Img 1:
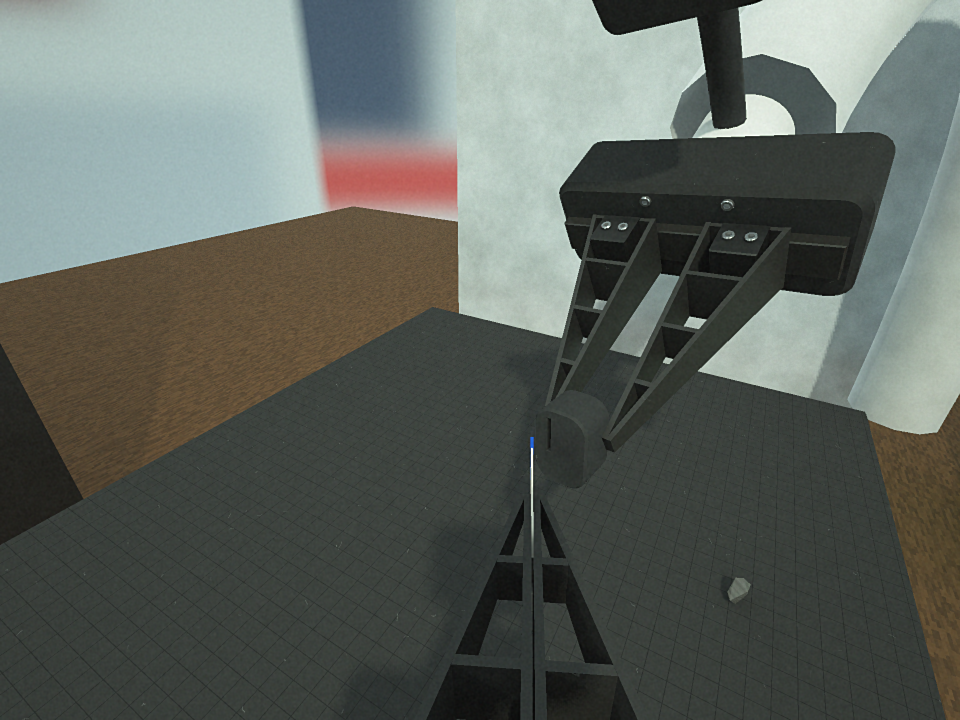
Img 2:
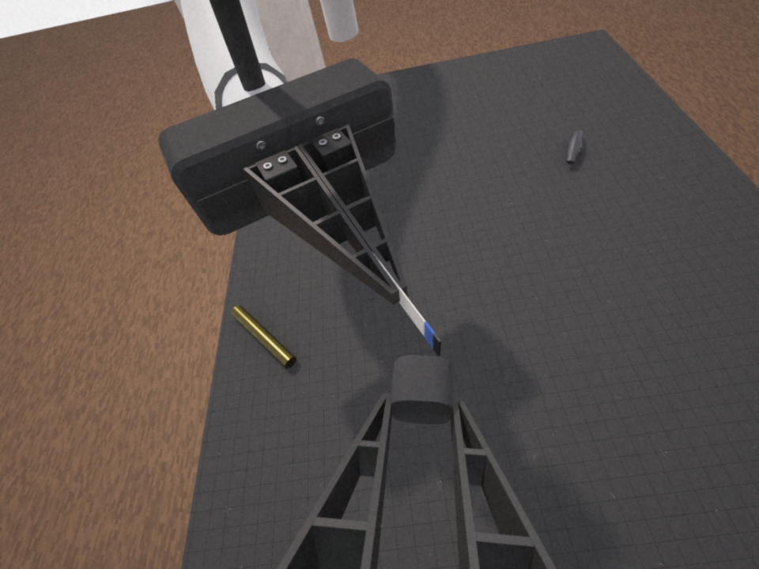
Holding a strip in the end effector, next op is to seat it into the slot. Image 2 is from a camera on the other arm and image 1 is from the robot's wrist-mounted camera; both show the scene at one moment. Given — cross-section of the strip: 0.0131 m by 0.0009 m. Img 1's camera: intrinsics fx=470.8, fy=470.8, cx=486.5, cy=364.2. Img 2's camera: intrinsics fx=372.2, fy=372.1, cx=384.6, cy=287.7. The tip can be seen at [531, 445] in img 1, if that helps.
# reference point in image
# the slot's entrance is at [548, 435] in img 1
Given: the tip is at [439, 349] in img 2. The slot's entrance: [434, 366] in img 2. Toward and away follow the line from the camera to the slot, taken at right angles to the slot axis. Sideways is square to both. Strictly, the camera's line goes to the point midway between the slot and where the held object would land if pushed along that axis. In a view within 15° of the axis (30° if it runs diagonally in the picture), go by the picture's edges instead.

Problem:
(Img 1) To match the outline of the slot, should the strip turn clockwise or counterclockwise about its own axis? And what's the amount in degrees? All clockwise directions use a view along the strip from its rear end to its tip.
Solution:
counterclockwise, 2 degrees
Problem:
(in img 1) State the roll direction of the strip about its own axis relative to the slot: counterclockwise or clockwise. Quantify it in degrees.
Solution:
clockwise, 2 degrees
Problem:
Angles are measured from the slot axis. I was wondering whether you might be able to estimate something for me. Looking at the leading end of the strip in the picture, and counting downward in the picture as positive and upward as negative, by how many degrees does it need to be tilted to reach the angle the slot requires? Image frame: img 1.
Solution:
+28°
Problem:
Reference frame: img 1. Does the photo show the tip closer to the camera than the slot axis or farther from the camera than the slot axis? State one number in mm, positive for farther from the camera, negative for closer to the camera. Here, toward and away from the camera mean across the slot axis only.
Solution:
1.8
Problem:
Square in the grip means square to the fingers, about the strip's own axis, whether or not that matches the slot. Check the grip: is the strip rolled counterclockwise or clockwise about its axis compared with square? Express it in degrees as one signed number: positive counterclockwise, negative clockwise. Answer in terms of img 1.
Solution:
0
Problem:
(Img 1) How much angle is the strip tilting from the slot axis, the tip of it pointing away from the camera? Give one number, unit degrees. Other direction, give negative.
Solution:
22
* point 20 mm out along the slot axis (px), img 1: [514, 464]
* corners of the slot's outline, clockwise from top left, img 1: [547, 418], [550, 419], [549, 451], [546, 450]
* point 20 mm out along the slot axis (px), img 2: [435, 319]
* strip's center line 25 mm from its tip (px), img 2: [405, 302]
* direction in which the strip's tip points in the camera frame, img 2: [0.50, 0.69, -0.52]
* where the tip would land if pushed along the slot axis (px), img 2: [439, 367]
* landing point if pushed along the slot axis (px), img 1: [543, 434]
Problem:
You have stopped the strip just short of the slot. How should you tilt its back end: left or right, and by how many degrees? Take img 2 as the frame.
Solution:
Right, 35°
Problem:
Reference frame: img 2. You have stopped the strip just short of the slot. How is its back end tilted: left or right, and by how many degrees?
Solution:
Left, 35°
